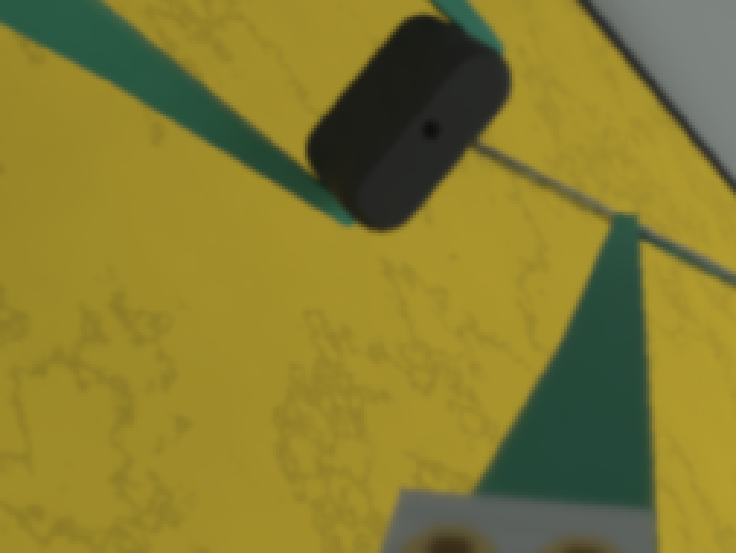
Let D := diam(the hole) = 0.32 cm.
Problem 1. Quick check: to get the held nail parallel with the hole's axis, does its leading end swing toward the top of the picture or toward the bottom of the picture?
Down

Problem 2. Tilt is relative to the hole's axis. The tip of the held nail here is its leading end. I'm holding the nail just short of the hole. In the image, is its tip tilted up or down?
Up

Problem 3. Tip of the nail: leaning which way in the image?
Left
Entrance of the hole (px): (430, 130)
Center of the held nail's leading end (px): (467, 142)
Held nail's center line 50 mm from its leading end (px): (672, 249)
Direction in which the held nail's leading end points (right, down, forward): [-0.61, -0.35, 0.71]
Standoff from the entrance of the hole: 8 mm
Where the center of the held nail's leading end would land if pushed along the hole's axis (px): (450, 128)
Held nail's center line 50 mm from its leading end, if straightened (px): (609, 252)
